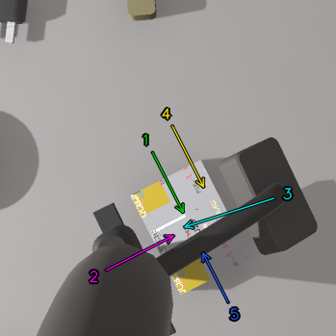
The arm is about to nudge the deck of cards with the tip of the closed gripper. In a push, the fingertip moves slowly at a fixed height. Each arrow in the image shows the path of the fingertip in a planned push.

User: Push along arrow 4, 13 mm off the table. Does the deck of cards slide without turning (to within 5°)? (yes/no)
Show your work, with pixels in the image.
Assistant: The push goes from (172, 125) to (203, 186).
In the image, it goes mostly down.
The center of mass is at (190, 226).
The push's line passes right of the center of mass.
Pushing down, right of the center of mass, turns it clockwise.
Answer: no
